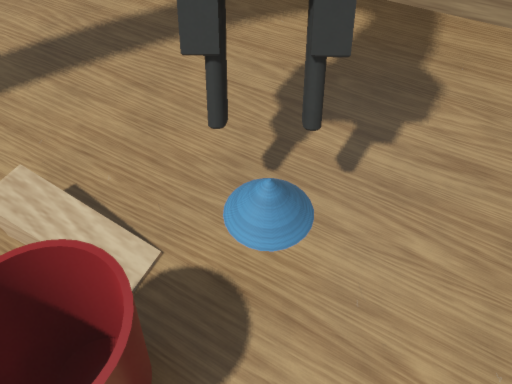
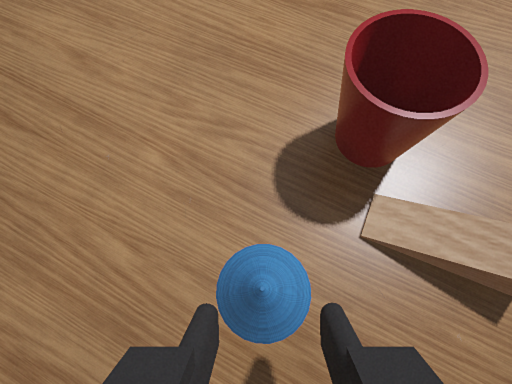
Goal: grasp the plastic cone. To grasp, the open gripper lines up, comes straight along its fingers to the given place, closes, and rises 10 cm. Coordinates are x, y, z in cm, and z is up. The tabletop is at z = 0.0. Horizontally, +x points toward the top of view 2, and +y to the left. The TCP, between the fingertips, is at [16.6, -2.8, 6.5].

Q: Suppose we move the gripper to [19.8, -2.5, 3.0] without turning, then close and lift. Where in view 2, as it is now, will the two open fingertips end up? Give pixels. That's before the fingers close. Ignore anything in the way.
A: [224, 265] and [301, 264]

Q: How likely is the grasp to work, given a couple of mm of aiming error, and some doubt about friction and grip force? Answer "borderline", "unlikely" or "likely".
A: unlikely
